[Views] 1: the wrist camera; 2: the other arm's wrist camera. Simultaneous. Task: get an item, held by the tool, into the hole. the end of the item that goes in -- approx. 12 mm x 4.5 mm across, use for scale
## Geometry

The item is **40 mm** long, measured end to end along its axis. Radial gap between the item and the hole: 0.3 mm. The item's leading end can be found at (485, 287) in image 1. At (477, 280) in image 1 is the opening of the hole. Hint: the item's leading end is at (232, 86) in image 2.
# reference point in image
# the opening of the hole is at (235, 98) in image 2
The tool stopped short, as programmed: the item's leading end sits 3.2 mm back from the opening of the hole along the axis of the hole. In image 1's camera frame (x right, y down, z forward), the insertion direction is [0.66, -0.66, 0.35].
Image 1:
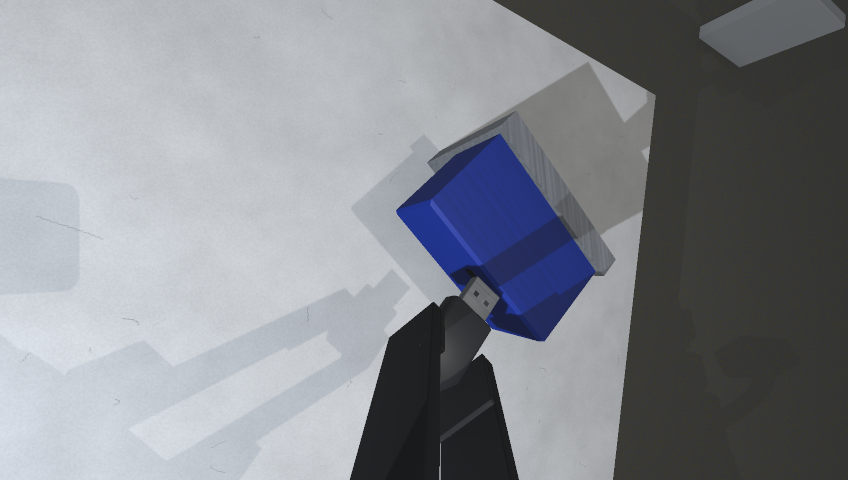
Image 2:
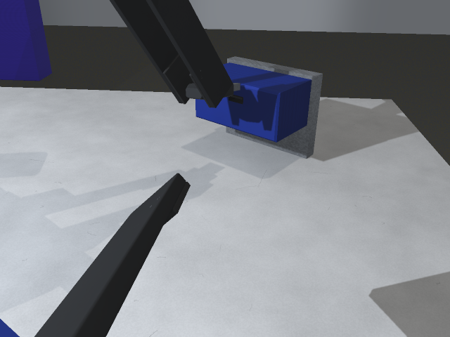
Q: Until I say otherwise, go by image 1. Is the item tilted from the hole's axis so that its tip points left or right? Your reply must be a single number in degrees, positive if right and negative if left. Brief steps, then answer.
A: Tip at (485, 287)
30 mm back along its center line: (441, 353)
If it were straight, that would be at (432, 349)
The difference has a component of 9.2 px right
At about 3.01 px/mm, that's 9.2 / 3.01 = 3.1 mm
Its rear end leans asin(3.1 / 30) = 6° that way, so its tip points left
Answer: -6
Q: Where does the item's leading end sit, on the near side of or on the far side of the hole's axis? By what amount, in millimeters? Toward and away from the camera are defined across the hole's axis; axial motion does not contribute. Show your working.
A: Image 1: tip at (485, 287), hole at (477, 280)
Image 2: tip at (232, 86), hole at (235, 98)
Let g be the gap along the axis, d the offset away from image 1's camera, and s the offset to the right in image 1
s ≈ 4.1 mm
In image 1 it looks -0.2 mm out along the axis: 0.93 g + 0.36 d - 0.01 s = -0.2
In image 2 it looks -8.5 mm across the axis (down is positive): 1.0 d + 0.03 s = -8.5
Solving: g = 3.2 mm, d = -8.6 mm
Answer: Near side, 8.6 mm
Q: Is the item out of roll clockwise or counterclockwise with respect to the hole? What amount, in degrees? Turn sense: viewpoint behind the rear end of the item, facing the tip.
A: Counterclockwise, 7°
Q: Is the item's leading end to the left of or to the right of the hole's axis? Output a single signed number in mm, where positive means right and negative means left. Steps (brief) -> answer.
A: Tip at (485, 287), hole at (477, 280)
Gap along the axis ≈ 3.2 mm
Pushed straight in, it lands at (490, 281)
Its miss has a component of 11.0 px right
Scale that way ≈ 2.65 px/mm
Offset = 11.0 / 2.65 = 4.2 mm
Answer: 4.2
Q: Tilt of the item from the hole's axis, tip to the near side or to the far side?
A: Far side
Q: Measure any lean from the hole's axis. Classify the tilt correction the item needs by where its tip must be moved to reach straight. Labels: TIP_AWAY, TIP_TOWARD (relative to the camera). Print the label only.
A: TIP_TOWARD
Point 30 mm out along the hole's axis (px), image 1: (427, 337)
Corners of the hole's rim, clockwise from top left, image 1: (464, 269), (471, 269), (489, 292), (482, 291)
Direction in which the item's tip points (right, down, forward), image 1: [0.57, -0.69, 0.45]
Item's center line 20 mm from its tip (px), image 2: (214, 89)
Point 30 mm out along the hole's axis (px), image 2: (206, 110)
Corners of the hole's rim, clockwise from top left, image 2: (228, 93), (243, 97), (243, 104), (228, 100)
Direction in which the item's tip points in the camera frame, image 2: [0.59, -0.25, 0.77]
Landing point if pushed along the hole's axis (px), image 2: (235, 85)
